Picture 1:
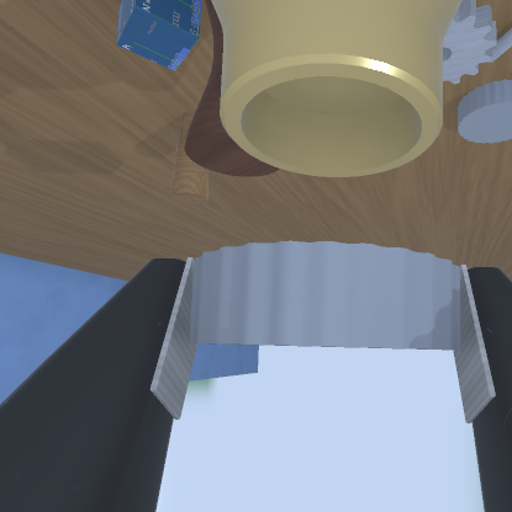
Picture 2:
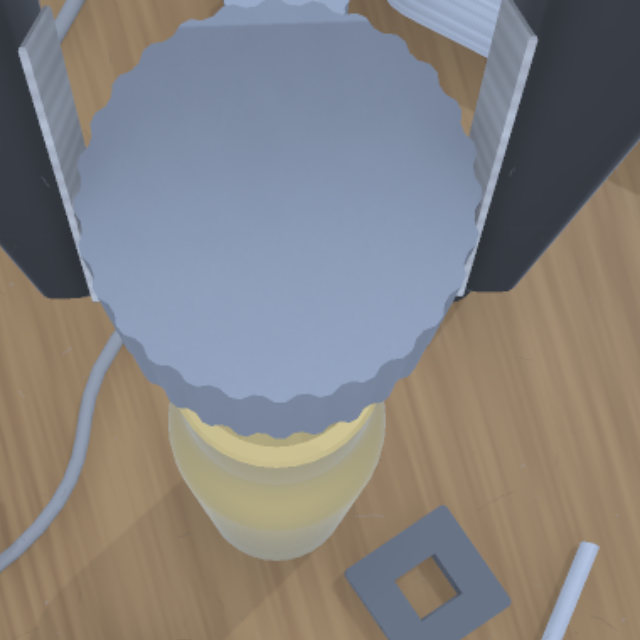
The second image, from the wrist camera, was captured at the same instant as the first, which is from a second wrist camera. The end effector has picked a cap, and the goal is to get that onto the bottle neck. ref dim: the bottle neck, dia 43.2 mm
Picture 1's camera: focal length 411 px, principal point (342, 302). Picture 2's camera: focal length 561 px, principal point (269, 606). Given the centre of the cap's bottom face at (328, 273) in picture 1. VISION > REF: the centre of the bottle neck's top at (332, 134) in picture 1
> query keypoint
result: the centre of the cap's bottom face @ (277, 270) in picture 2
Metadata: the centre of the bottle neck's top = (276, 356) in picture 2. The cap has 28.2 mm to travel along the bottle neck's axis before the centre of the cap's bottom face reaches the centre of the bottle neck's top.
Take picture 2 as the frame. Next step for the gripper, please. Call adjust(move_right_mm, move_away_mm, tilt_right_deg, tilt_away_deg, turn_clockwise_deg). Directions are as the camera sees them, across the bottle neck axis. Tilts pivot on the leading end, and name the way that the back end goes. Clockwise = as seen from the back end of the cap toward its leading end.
adjust(0.0, 0.4, 0, 0, 0)
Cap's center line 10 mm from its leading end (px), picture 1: (327, 325)
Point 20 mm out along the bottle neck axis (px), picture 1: (329, 232)
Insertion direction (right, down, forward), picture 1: [0.02, -0.99, 0.11]
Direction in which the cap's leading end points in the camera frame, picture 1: [0.03, -0.99, 0.11]
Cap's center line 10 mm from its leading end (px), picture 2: (276, 222)
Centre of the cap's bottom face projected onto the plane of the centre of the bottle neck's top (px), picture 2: (276, 359)
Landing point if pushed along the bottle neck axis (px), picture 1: (331, 135)
